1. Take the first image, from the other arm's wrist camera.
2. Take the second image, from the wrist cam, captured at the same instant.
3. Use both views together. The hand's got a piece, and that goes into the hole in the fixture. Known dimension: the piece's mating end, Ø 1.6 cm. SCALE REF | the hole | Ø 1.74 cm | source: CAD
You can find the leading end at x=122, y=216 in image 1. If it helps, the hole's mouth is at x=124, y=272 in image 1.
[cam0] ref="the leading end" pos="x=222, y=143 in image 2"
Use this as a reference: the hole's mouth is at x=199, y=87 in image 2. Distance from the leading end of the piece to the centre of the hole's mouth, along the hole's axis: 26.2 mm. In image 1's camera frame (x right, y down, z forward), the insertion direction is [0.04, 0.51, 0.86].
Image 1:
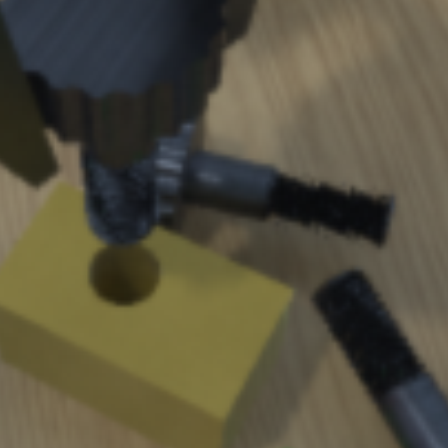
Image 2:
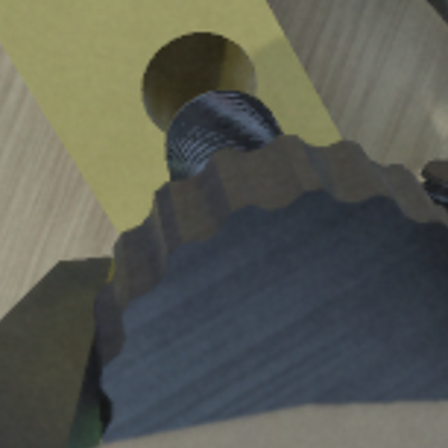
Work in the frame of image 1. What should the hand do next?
It's lined up and straight, so slide it straight in.
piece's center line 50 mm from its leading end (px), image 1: x=115, y=76
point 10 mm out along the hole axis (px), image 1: x=123, y=252
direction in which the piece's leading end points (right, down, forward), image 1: [0.03, 0.51, 0.86]
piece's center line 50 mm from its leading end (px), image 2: x=280, y=297
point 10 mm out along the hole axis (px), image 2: x=207, y=107
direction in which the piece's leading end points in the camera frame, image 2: [-0.27, -0.20, 0.94]
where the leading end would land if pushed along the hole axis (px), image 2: x=201, y=88
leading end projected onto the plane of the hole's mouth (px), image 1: x=125, y=272
